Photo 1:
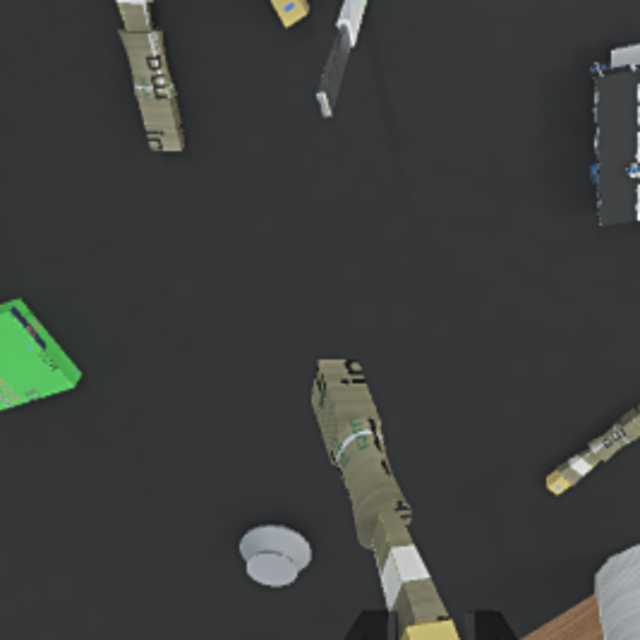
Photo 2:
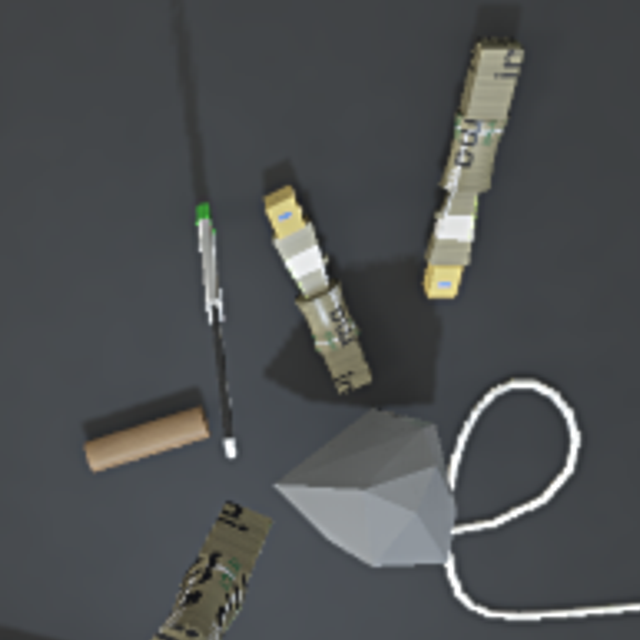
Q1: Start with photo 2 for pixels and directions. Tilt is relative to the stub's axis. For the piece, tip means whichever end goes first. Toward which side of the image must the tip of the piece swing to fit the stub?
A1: Left
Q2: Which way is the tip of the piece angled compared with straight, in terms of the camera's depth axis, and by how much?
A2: Away from the camera, 14°
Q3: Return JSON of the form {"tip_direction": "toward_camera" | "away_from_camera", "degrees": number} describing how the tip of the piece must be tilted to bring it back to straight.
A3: {"tip_direction": "toward_camera", "degrees": 14}
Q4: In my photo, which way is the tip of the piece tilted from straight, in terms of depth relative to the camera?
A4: Away from the camera
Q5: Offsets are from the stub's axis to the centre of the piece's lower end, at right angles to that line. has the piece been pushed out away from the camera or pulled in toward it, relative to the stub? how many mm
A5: pulled in toward the camera, 34 mm
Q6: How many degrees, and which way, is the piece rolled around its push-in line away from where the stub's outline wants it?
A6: 27° clockwise.
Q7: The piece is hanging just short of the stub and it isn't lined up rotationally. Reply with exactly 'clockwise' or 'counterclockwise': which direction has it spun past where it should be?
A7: clockwise
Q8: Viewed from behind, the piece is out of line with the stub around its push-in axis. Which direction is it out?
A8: Clockwise
